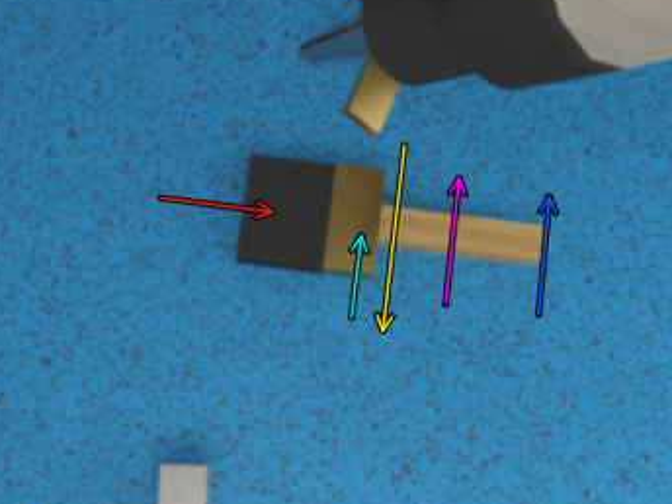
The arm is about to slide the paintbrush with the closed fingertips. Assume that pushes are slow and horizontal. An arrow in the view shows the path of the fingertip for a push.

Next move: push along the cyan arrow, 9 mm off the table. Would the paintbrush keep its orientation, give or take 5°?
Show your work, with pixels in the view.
The push goes from (351, 317) to (361, 236).
In the view, it goes mostly up.
The center of mass is at (362, 223).
The push's line passes through the center of mass.
Pushing up, through the center of mass, slides it with almost no turn.
Answer: Yes
